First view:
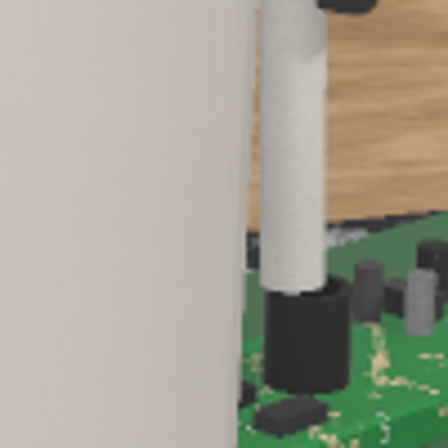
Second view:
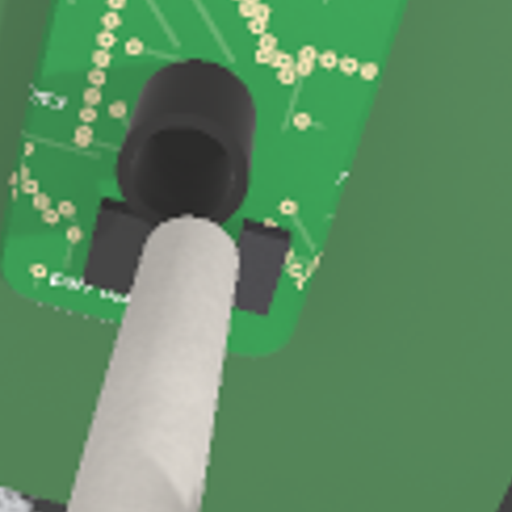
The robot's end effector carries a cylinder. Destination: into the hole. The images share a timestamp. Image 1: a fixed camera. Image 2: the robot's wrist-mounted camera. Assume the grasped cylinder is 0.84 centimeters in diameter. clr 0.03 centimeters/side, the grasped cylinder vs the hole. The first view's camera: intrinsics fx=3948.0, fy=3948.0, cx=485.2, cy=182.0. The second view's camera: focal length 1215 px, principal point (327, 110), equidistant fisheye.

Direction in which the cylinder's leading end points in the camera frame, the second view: [0.02, -0.39, 0.92]
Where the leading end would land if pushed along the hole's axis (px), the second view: (193, 244)
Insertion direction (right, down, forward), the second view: [-0.01, -0.38, 0.92]
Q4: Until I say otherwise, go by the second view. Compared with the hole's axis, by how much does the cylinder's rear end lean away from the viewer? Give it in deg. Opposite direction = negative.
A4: 1
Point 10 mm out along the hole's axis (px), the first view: (312, 213)
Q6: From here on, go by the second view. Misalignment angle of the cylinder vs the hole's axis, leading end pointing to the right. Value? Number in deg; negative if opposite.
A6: 1
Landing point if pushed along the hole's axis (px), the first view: (291, 301)
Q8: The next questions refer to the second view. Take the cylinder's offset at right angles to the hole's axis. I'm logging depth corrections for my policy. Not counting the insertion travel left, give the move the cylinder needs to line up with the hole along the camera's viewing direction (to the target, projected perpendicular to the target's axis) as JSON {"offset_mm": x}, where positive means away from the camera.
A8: {"offset_mm": -6.6}
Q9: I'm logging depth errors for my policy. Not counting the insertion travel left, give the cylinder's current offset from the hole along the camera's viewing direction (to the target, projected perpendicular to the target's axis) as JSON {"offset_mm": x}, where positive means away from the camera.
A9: {"offset_mm": 6.6}
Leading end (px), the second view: (191, 259)
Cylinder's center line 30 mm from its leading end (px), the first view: (293, 59)
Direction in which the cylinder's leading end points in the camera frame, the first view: [-0.02, 0.95, 0.30]
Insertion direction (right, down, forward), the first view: [-0.05, 0.95, 0.30]
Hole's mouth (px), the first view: (309, 285)
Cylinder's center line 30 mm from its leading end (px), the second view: (140, 483)
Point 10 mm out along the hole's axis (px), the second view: (170, 228)
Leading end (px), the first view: (292, 282)
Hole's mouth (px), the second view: (182, 174)
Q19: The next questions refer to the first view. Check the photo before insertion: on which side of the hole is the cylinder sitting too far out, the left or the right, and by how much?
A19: The left, 2.3 mm
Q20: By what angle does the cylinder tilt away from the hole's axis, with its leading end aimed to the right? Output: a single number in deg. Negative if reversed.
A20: 2
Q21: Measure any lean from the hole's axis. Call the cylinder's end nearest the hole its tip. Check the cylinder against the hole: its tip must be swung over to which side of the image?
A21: Left
